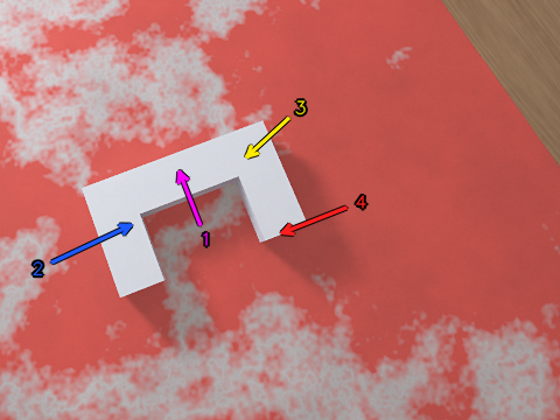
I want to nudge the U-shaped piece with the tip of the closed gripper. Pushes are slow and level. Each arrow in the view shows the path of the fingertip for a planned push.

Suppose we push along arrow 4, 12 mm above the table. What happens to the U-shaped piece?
It slides, and turns clockwise by about 10° (seen from above).
